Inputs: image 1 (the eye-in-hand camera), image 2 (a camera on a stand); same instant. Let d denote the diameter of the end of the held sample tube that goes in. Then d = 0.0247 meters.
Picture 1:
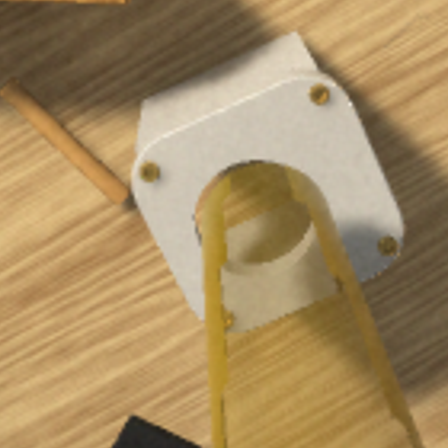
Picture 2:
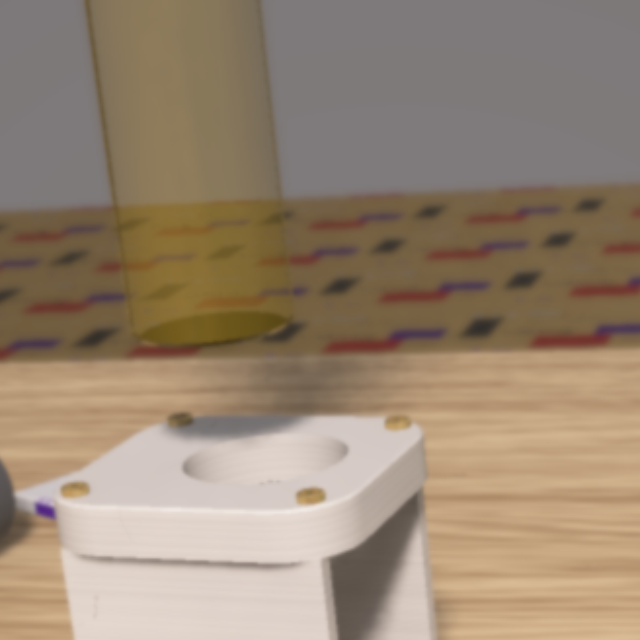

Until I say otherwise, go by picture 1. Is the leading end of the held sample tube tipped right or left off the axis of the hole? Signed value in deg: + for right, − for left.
0
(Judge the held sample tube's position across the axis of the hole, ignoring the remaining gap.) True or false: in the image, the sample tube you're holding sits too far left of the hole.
False
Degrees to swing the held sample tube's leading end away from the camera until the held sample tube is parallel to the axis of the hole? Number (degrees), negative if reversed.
0
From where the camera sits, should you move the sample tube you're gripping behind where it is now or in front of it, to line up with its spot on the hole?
Behind
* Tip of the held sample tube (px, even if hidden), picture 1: (265, 223)
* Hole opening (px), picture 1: (255, 219)
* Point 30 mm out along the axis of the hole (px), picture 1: (265, 270)
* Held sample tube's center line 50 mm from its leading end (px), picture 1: (288, 330)
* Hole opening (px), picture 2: (265, 458)
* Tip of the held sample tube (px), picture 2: (213, 329)
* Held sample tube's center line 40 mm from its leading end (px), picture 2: (179, 55)
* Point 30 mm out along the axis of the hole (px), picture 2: (242, 267)
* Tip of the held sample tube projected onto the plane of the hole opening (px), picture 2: (231, 468)
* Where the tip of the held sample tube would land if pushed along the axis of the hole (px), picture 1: (258, 189)
